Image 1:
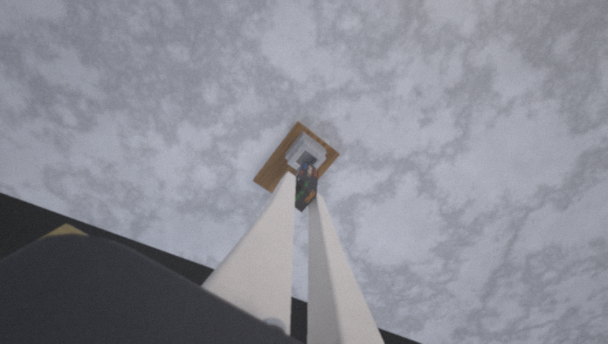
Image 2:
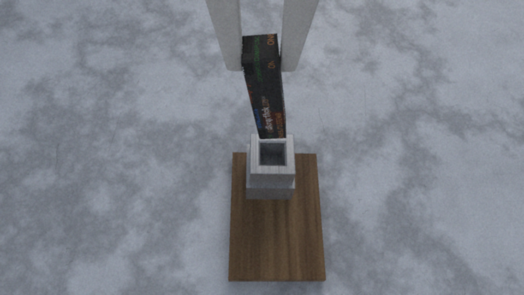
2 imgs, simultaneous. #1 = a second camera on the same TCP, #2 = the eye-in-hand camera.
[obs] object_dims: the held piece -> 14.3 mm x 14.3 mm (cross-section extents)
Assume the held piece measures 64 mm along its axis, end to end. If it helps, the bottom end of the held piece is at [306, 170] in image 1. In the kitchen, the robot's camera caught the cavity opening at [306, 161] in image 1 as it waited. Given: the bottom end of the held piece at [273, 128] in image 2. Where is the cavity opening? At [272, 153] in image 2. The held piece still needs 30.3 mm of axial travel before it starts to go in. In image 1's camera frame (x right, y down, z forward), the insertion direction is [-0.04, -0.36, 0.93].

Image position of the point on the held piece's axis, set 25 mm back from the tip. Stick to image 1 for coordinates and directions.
[304, 179]
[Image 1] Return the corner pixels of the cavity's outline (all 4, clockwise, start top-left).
[305, 150], [317, 159], [308, 171], [295, 162]
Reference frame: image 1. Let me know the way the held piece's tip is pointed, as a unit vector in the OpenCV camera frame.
[0.08, -0.25, 0.96]
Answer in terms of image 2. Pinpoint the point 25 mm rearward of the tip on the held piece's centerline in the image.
[268, 101]
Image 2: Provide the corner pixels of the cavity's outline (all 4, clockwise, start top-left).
[260, 141], [284, 142], [285, 164], [260, 164]
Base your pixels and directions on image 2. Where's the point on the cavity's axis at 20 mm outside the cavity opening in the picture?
[275, 137]
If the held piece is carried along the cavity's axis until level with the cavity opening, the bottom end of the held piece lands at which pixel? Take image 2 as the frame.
[269, 152]
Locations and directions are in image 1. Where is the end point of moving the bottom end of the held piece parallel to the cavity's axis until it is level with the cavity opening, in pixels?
[305, 159]
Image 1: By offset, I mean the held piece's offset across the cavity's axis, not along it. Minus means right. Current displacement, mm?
1.1 mm
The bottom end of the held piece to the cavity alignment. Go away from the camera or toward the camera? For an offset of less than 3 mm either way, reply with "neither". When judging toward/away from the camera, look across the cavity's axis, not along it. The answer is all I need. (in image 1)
neither
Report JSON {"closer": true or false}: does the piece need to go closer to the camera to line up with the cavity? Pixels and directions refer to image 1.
{"closer": false}
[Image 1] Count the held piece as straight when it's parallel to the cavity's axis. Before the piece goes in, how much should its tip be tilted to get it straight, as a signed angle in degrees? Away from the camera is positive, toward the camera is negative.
-7°
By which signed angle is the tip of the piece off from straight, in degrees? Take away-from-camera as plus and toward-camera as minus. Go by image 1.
+7°
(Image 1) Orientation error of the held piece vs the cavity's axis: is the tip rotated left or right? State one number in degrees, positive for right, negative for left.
6
